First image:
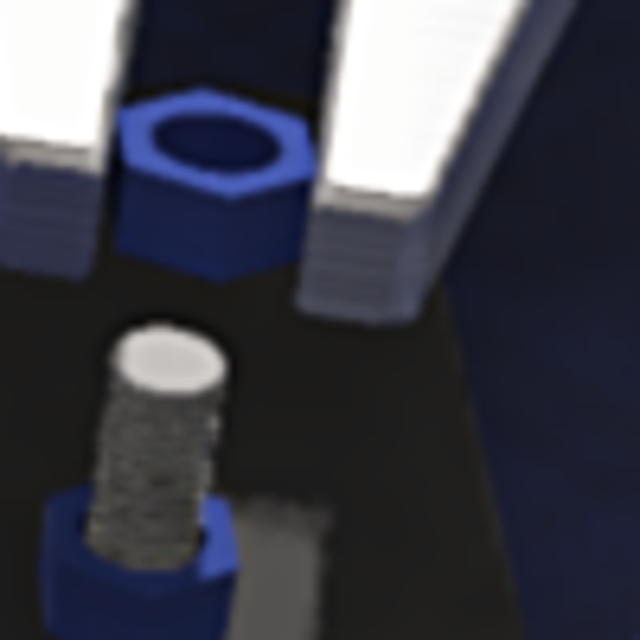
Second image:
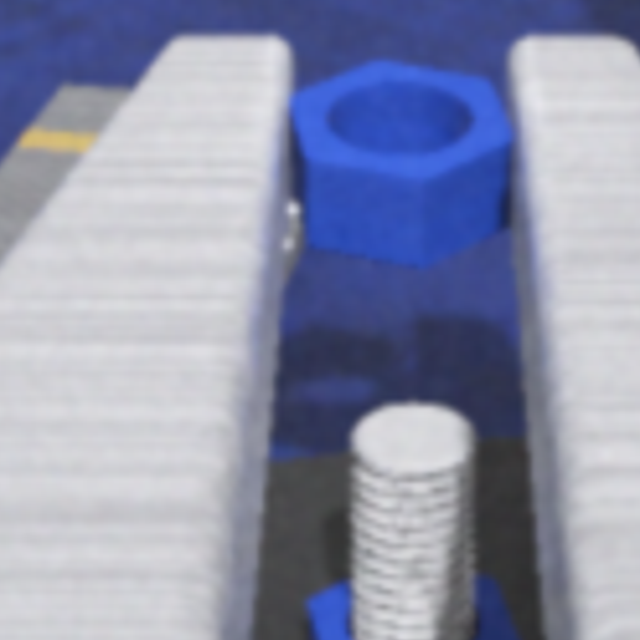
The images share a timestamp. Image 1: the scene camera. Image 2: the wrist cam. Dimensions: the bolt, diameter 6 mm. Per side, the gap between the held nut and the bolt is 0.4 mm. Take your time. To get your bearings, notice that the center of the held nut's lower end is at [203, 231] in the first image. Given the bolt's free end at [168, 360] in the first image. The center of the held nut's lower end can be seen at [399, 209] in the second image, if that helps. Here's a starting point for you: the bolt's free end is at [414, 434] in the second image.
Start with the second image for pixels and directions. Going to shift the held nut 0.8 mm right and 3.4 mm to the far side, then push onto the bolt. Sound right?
Not yet. That move goes the wrong way. Swing the held nut's back end 6° to the far side, pivoting on its bottom. Move the held nut 0.8 mm right and 3.4 mm to the near side. Then guide it straight on.
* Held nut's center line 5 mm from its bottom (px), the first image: [216, 144]
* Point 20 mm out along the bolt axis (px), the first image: [217, 35]
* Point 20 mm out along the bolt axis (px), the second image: [417, 55]
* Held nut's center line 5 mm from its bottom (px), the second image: [400, 119]
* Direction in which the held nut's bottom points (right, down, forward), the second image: [-0.01, 0.85, 0.52]
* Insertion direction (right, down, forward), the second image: [-0.01, 0.90, 0.43]
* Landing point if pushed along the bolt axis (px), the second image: [398, 397]
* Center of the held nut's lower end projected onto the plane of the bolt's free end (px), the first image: [177, 400]

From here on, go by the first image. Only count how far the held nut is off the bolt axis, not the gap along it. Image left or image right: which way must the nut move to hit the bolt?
Image left

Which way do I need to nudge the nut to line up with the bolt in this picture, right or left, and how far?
Left, 0.7 mm
